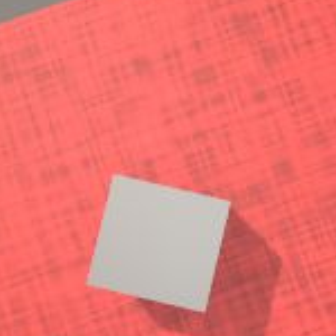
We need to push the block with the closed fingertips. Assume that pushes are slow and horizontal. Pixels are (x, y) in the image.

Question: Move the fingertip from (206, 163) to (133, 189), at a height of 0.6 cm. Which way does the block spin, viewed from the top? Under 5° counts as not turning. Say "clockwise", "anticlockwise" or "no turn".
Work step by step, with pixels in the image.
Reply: In the image, it goes mostly left.
The center of mass is at (166, 240). Projected to the push's height, it's at (171, 239).
The push's line passes above the center of mass.
Pushing left, above the center of mass, turns it counterclockwise.
Answer: anticlockwise
